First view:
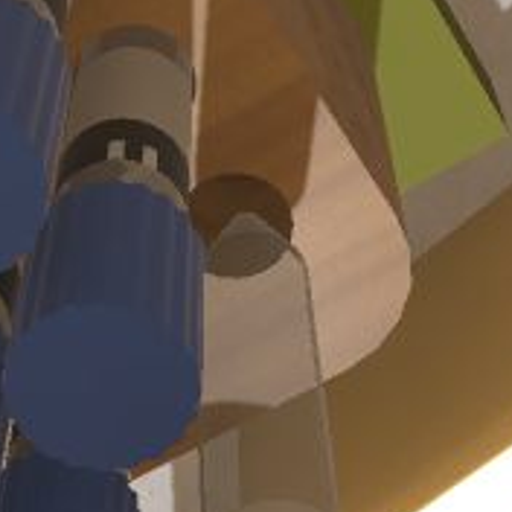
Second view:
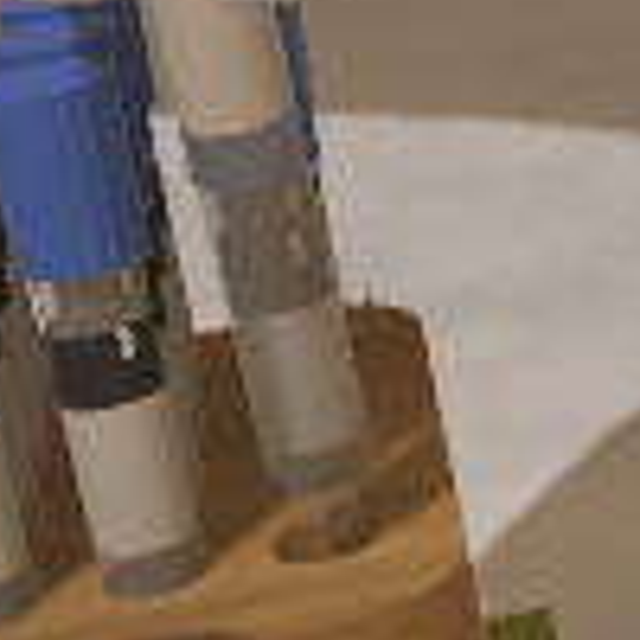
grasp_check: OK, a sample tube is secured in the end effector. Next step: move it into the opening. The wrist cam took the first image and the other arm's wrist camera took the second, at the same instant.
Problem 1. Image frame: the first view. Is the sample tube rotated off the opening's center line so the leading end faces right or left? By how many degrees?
left, 2 deg
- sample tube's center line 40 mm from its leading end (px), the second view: (229, 77)
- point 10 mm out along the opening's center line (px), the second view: (301, 425)

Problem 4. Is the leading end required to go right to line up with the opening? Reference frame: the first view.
no

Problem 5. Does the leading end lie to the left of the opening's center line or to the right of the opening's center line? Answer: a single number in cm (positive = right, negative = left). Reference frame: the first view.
0.09

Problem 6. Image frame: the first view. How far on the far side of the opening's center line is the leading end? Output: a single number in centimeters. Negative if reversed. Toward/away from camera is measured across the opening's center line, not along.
-0.04
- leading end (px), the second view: (337, 533)
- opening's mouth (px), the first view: (234, 226)
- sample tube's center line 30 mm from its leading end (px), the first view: (266, 475)
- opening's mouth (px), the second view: (326, 538)
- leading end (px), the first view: (246, 223)

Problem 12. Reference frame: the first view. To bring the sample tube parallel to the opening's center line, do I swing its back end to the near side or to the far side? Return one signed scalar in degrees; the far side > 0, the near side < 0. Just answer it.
-5
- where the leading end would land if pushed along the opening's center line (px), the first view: (246, 222)
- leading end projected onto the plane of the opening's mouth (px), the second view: (338, 536)

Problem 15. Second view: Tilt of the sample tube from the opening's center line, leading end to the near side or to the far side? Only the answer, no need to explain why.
far side

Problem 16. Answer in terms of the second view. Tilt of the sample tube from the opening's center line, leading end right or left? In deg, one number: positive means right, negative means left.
2
